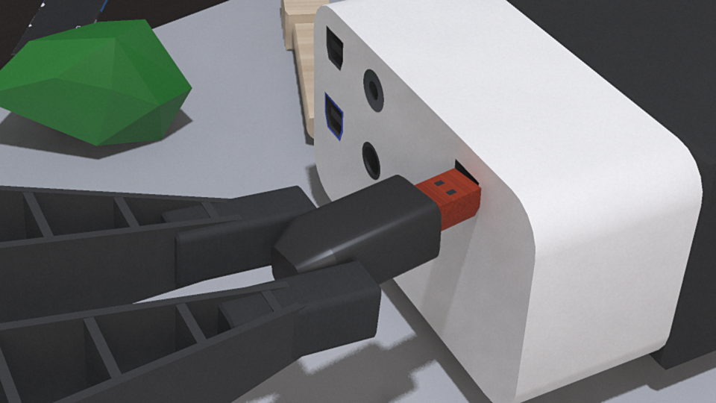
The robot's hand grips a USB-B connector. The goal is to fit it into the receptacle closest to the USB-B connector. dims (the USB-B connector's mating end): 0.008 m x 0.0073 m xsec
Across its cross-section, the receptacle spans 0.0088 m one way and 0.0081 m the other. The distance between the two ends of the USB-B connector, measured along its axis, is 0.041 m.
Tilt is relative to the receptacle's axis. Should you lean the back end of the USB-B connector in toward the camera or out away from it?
away
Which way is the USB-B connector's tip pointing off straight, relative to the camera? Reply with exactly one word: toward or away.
away
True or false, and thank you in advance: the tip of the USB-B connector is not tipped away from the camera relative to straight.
False
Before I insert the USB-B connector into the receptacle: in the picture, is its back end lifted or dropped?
Dropped
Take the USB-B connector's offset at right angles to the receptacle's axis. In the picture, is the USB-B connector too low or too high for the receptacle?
It's too low in the picture.
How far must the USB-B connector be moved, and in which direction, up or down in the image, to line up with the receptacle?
1.1 mm up
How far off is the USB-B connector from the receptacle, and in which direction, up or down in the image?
1.1 mm down
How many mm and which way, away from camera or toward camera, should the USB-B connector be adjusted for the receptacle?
1.6 mm away from the camera.
